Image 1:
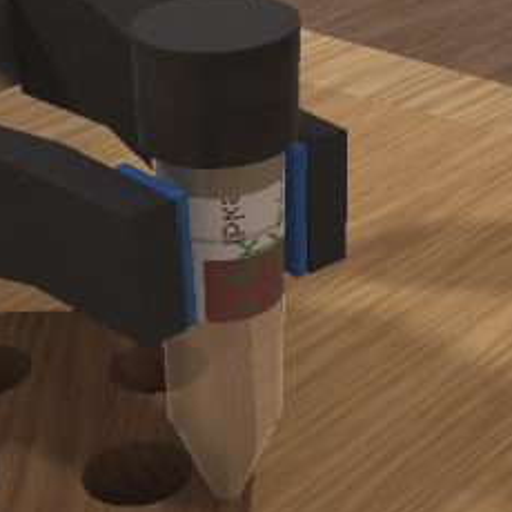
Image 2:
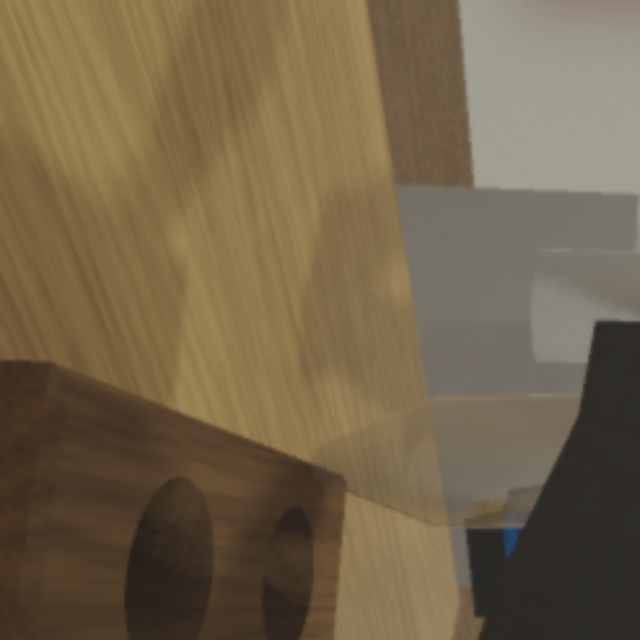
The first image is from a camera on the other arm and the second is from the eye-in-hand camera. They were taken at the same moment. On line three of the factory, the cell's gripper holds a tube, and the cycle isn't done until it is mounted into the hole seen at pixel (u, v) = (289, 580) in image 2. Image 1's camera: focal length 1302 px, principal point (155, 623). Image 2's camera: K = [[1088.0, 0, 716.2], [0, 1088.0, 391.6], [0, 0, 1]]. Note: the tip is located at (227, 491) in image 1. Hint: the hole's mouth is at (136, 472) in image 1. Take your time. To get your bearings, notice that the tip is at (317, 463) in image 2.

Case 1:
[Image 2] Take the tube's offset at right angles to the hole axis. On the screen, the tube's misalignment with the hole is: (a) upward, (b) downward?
(a) upward
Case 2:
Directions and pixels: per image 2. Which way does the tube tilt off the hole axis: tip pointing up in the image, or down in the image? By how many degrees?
2.2 degrees down
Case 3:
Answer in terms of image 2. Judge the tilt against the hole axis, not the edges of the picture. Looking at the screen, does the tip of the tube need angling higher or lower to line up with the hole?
Higher
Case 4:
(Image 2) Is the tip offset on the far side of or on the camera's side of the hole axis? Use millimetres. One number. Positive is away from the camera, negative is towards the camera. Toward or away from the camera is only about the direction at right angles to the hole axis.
7
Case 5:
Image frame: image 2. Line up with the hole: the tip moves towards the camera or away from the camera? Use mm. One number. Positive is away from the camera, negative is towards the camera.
-7
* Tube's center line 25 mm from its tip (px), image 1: (223, 360)
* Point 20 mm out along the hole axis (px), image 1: (123, 371)
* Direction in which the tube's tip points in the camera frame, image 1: [0.06, 0.73, 0.68]
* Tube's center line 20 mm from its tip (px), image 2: (465, 461)
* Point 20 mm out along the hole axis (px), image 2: (447, 584)
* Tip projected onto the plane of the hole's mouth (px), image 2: (315, 463)
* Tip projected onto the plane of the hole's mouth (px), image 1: (227, 492)
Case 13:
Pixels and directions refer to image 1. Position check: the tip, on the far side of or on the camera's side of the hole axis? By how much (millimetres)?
8 mm to the camera's side
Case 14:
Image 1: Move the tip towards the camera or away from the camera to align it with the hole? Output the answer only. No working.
Away
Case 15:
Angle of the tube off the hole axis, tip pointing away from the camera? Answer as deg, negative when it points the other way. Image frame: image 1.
0.7
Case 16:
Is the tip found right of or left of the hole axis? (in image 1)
Right
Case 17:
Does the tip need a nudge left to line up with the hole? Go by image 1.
Yes
